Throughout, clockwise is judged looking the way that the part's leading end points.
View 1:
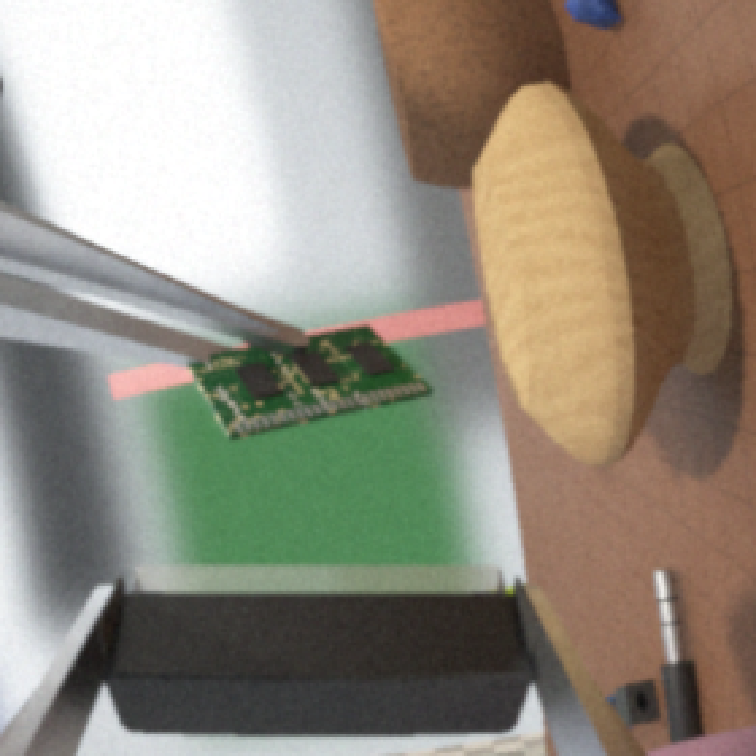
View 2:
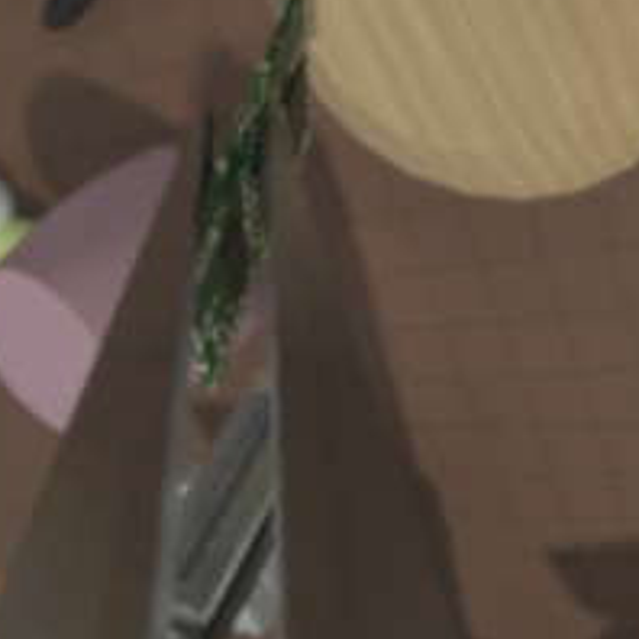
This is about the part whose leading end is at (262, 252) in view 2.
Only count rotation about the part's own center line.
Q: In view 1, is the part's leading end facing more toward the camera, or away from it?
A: toward
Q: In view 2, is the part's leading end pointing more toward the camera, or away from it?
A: away
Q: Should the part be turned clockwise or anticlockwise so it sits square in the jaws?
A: anticlockwise
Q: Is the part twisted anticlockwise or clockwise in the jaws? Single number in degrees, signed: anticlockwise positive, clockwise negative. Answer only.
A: -18
